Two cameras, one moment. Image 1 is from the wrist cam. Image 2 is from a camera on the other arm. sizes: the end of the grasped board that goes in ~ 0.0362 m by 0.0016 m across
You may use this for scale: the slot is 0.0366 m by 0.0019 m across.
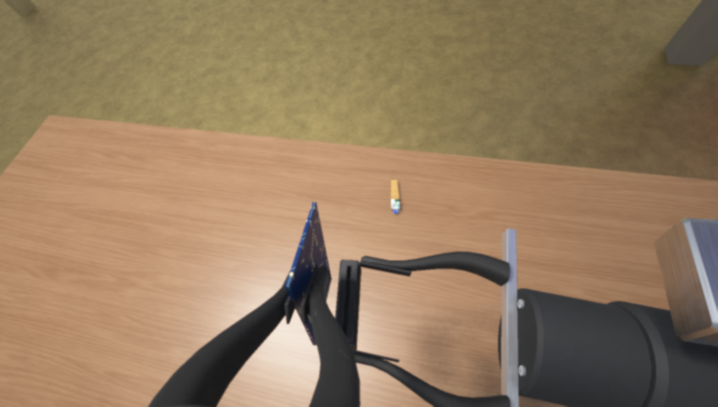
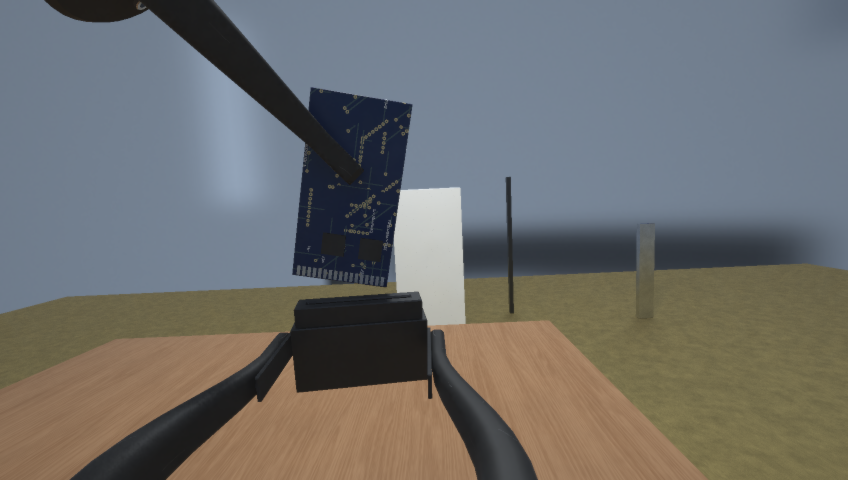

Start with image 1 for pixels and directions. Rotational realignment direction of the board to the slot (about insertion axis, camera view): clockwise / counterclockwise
counterclockwise
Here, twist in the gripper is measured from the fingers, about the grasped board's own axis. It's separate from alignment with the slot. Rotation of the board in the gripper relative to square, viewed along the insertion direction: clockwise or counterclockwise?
Clockwise
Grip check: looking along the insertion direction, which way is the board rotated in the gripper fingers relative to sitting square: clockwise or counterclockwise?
Clockwise
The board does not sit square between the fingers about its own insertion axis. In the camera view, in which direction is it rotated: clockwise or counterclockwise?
Clockwise
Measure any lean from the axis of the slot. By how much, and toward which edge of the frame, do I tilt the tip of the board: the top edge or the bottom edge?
10° toward the top edge
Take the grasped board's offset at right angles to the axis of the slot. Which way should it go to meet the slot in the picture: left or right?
Right
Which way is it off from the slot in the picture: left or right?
Left
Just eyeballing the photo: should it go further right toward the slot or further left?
It should go further right.
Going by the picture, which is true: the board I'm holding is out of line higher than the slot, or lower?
lower
